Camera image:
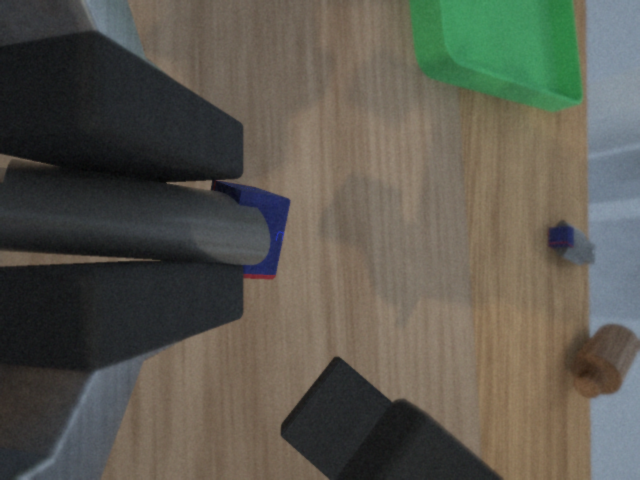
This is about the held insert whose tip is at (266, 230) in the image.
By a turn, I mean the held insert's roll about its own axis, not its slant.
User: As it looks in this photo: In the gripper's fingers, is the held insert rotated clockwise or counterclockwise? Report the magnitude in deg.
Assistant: 15 degrees clockwise
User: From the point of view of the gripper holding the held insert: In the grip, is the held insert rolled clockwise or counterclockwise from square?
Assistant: clockwise
